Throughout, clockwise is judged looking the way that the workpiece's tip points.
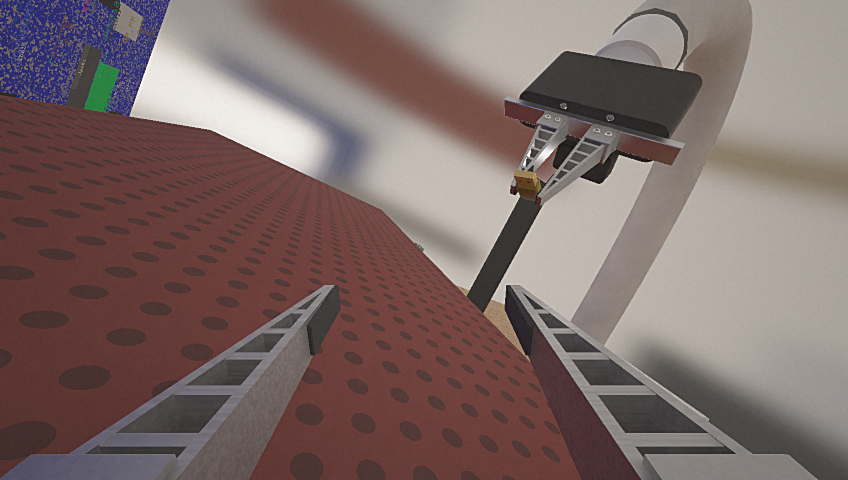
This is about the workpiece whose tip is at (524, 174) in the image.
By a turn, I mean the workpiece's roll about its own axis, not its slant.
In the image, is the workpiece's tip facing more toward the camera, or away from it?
toward
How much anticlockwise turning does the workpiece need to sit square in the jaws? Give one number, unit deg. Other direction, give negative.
13
